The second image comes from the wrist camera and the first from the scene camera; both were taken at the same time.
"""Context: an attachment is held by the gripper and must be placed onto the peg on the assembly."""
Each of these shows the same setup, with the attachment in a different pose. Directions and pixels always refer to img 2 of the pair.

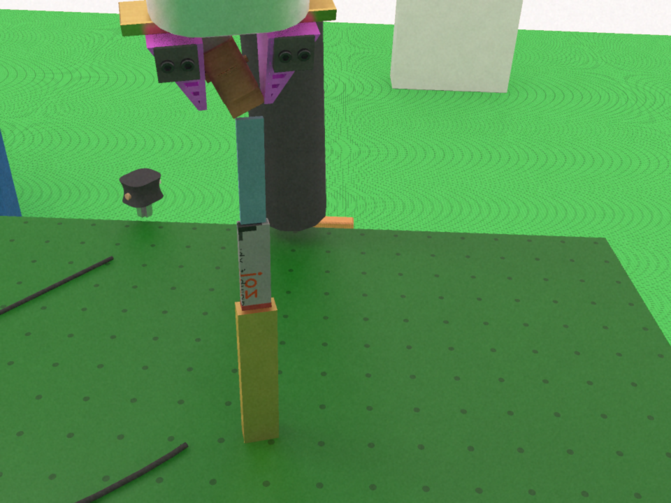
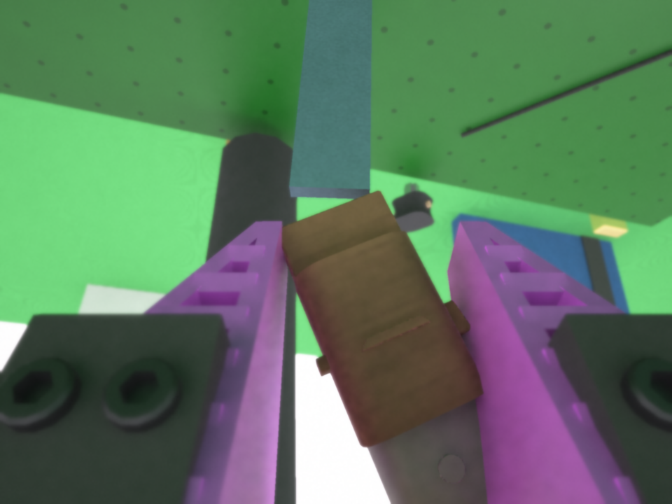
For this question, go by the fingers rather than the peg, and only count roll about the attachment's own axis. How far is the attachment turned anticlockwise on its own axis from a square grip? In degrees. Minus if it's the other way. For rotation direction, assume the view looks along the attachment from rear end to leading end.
-1
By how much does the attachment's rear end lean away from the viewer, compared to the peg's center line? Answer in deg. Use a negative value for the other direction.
6
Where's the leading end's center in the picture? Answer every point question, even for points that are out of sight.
(328, 218)
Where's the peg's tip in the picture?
(329, 193)
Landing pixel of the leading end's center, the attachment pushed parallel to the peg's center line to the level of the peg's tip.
(329, 193)

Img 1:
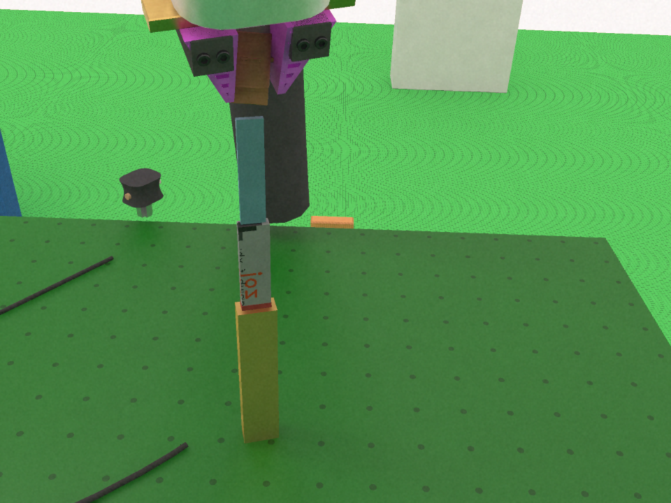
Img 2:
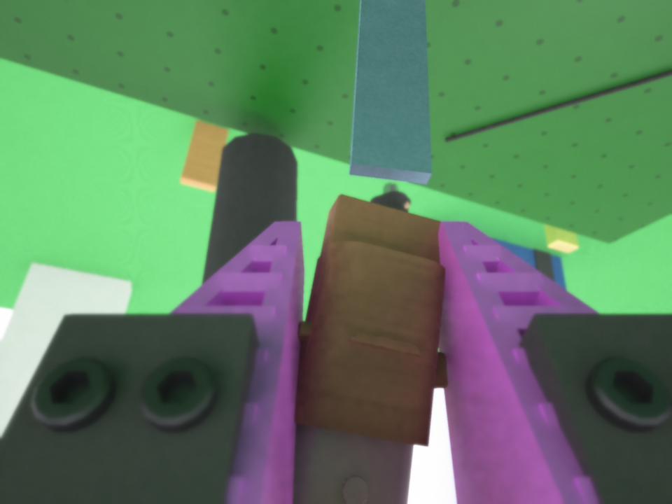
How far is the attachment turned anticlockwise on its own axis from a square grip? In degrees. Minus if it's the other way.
-14
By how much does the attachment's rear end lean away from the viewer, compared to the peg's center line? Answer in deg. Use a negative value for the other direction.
6
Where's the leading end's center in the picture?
(386, 216)
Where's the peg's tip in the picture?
(389, 174)
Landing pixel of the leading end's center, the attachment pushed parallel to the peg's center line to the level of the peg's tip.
(386, 180)

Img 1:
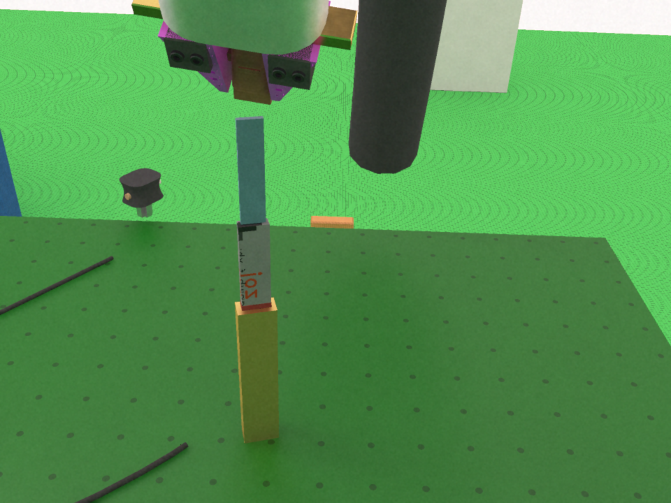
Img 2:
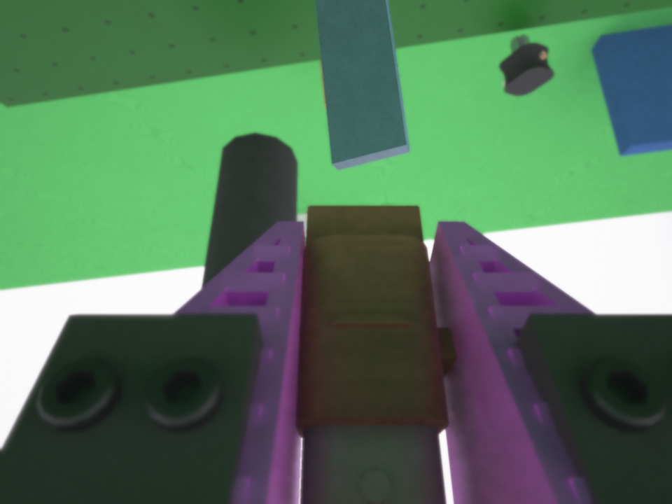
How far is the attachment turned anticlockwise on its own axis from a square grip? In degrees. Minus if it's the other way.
0
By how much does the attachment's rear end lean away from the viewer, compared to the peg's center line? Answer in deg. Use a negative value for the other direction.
-18
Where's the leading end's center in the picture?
(362, 218)
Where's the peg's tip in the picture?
(370, 158)
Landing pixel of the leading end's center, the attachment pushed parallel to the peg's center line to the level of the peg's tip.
(355, 157)

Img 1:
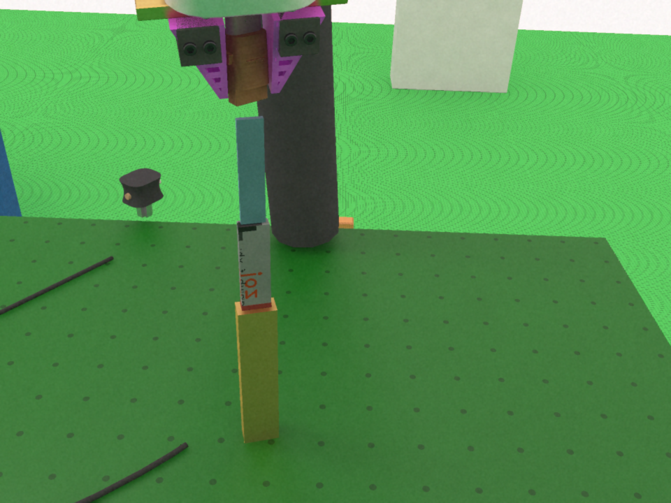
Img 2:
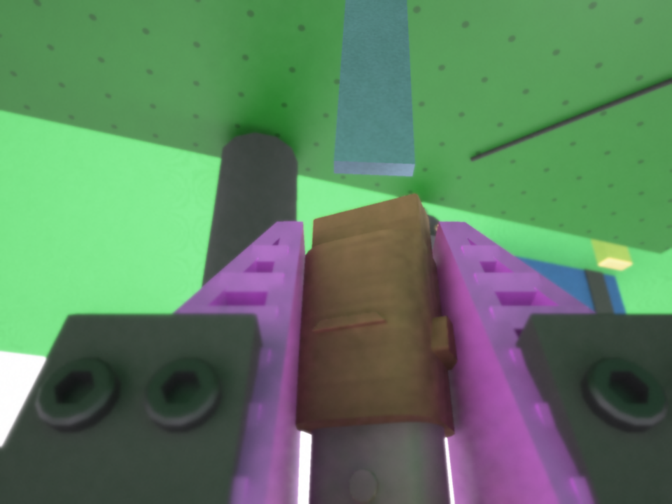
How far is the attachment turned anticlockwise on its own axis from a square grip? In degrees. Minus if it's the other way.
24
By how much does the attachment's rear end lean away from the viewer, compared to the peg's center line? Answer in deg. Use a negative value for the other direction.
0
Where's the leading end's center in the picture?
(370, 218)
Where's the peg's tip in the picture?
(373, 168)
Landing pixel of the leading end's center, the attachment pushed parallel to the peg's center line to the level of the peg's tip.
(371, 182)

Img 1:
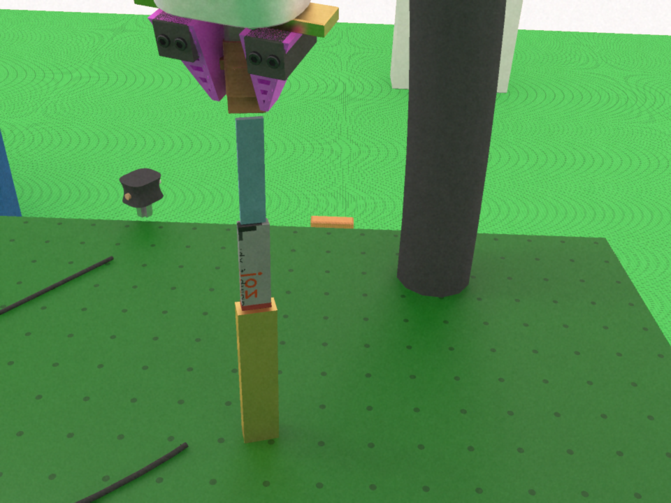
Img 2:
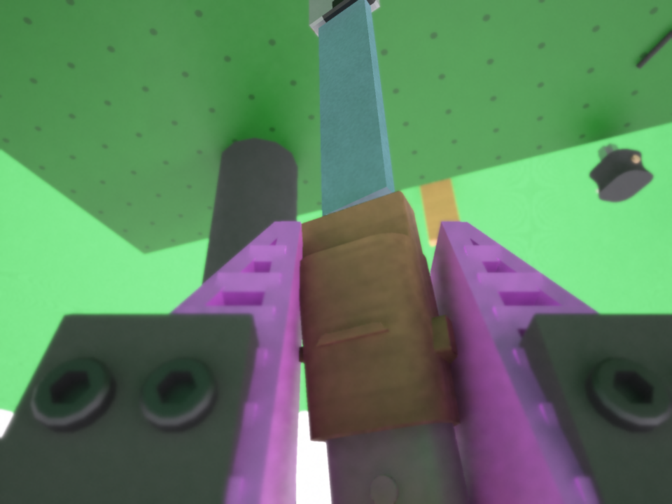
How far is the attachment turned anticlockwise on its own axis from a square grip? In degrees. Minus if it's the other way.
25
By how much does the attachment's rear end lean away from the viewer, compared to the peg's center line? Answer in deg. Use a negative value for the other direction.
6
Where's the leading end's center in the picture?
(356, 217)
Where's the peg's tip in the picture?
(357, 206)
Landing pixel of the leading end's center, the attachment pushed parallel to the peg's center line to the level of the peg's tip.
(354, 195)
